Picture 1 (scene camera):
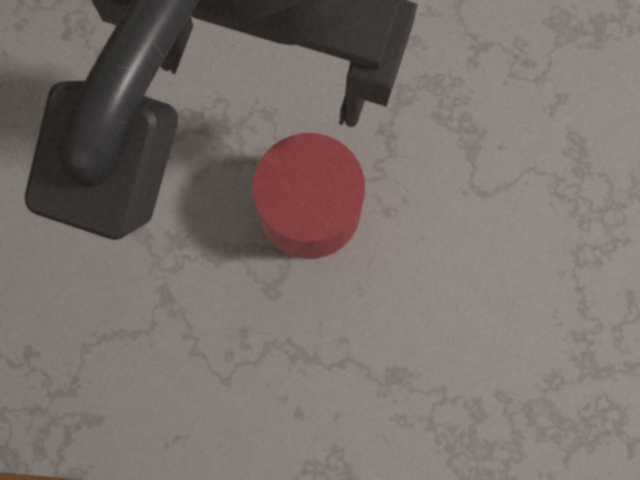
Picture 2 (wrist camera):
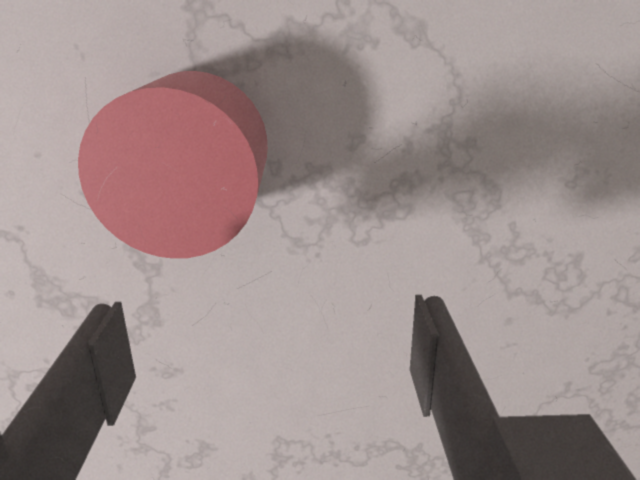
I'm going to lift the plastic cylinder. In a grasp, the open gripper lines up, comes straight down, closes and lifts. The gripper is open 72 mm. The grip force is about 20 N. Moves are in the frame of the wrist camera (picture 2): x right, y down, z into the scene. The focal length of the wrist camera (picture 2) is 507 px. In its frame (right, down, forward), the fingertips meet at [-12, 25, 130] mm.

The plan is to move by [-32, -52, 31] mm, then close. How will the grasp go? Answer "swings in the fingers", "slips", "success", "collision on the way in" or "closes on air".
success

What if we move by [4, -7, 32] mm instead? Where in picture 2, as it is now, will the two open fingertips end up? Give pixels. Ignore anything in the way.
[178, 297] and [404, 292]

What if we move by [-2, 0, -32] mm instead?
[54, 373] and [431, 364]
